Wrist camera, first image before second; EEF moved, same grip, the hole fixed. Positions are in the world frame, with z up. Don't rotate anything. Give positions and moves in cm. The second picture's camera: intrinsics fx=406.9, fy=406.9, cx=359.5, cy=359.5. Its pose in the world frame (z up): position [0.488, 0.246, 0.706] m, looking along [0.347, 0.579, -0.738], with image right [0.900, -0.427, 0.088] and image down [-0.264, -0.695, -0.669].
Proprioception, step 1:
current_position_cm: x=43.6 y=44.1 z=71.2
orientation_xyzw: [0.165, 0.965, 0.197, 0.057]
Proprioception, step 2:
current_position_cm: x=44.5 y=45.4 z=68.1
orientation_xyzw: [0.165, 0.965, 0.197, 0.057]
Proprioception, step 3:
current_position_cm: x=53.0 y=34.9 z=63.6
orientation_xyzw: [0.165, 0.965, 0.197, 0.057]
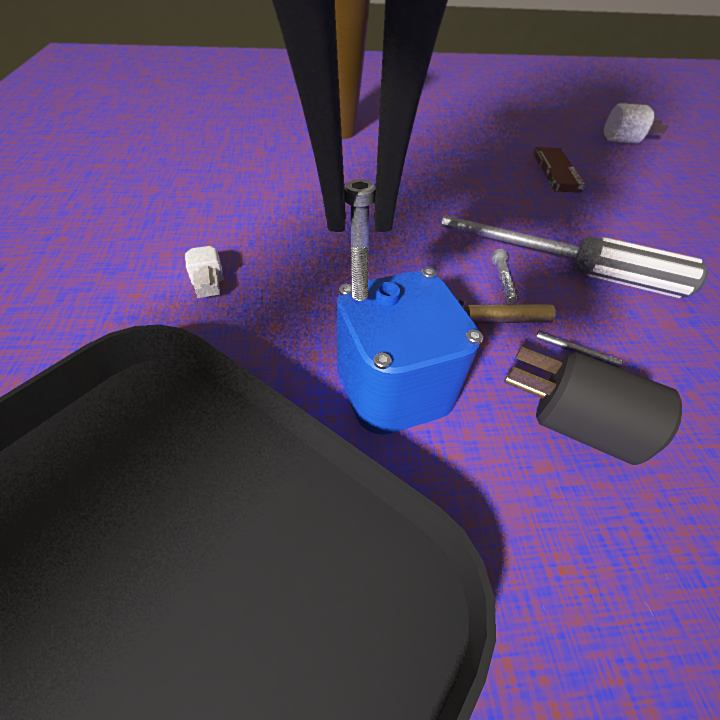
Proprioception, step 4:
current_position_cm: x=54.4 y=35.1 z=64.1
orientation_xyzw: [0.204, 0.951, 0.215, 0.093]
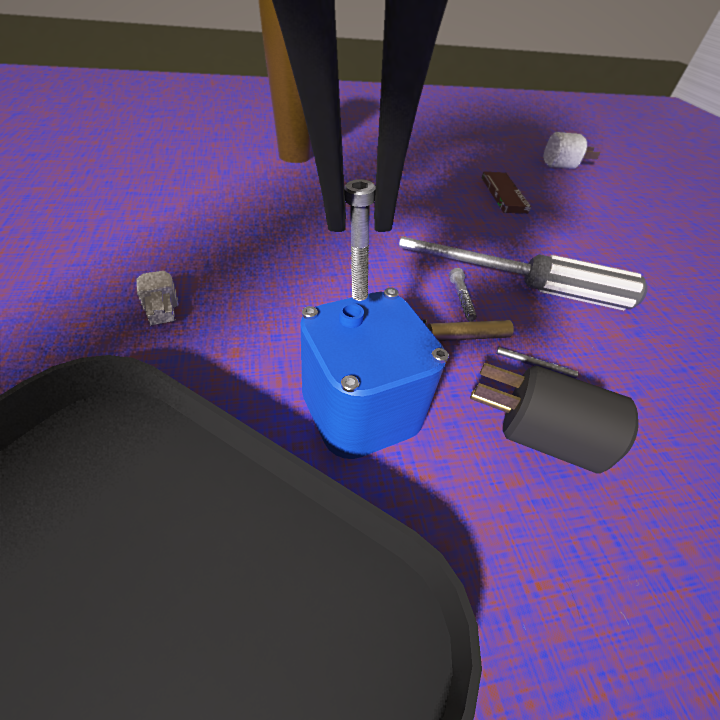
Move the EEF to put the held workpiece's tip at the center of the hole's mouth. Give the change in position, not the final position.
x=-0.2 y=0.1 z=-0.8
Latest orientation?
[0.204, 0.951, 0.215, 0.093]
